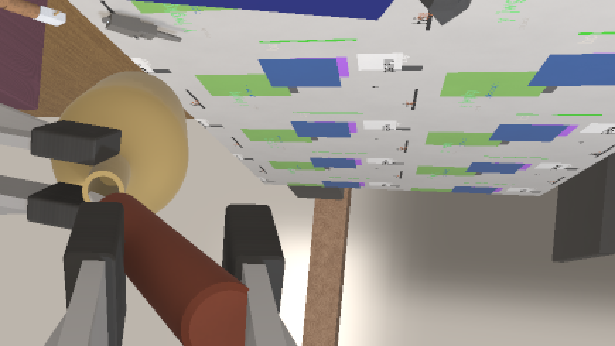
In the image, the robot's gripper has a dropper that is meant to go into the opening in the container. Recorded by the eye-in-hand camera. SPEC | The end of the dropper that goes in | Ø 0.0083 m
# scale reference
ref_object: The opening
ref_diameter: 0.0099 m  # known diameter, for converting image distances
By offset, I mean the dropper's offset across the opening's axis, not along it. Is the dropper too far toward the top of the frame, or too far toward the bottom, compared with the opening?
Too far toward the top
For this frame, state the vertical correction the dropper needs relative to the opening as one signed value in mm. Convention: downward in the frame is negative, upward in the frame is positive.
-3.1 mm
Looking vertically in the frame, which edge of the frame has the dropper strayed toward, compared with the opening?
The top edge
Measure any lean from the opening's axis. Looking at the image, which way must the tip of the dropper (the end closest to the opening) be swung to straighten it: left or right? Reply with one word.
right
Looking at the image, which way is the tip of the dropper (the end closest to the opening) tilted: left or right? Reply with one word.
left
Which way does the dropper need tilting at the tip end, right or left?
Right
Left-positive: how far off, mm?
1.6 mm
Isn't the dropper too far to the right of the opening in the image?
No
